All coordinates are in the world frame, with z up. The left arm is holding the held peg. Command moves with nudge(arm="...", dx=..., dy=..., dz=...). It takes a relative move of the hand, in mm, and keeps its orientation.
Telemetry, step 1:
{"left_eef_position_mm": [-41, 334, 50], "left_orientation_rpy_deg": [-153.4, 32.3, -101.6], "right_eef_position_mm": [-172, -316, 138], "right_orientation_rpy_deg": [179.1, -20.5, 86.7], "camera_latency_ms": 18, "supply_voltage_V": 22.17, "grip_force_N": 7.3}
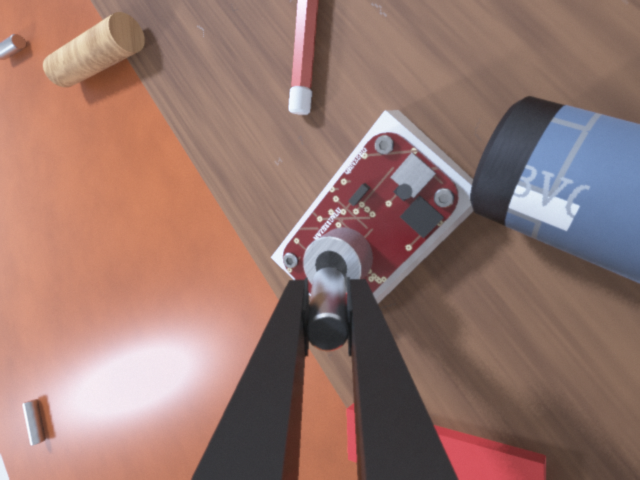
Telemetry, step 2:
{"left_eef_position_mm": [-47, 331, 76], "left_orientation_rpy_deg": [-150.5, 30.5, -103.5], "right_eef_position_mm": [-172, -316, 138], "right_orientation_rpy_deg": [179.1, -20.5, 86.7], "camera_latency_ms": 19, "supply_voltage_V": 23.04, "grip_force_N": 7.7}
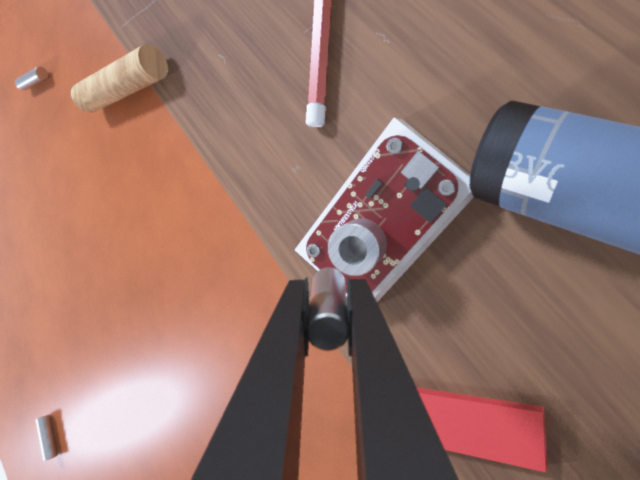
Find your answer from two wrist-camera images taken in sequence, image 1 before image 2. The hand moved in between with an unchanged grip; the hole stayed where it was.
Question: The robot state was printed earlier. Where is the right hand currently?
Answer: [-172, -316, 138]

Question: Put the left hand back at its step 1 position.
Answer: nudge(arm="left", dx=6, dy=3, dz=-26)

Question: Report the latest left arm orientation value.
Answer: [-150.5, 30.5, -103.5]
